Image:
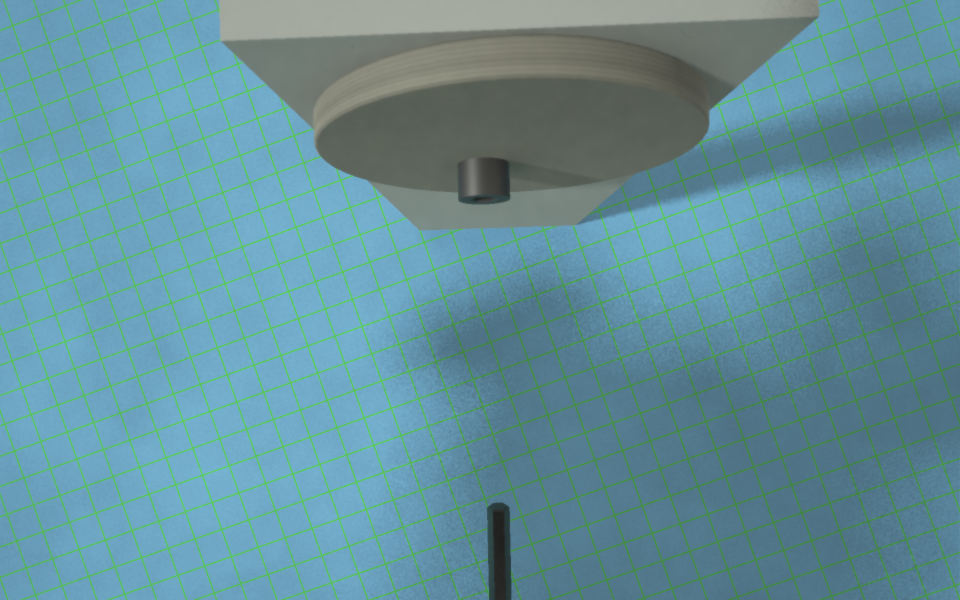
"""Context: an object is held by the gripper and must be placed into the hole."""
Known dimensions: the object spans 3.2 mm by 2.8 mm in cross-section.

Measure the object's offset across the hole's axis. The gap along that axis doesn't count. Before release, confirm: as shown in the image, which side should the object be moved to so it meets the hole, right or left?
Left
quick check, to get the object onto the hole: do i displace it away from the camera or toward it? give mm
toward the camera, 1.9 mm
